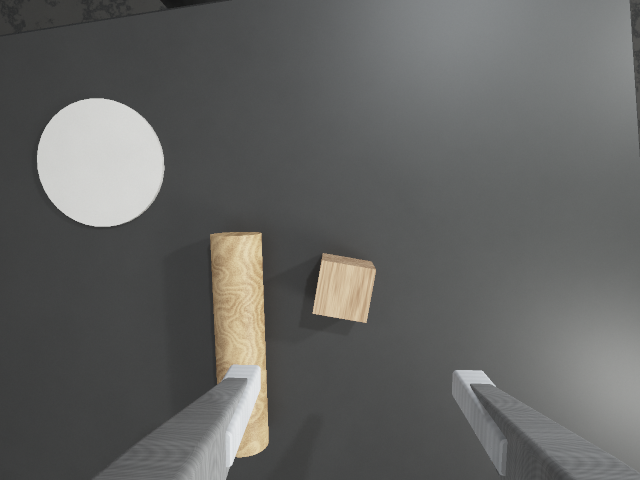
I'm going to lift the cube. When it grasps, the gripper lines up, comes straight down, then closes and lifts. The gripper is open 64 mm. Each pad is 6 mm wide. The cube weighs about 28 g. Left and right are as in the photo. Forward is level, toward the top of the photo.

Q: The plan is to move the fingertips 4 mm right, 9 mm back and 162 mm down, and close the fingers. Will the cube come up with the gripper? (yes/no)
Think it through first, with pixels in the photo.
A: Open fingertips: (303, 295) and (395, 297)
Their height above the table: 17 mm
Way in: clear.
The fingers overlap it by 19 mm from their tips.
Width at the pads: 36 mm
Once gripped, the pads press on it about 5° from head-on.
Weight: about 28 g
Center of mass: (343, 286), 7 mm horizontally from the middle of where it's gripped
The pads can hold that.
Answer: yes
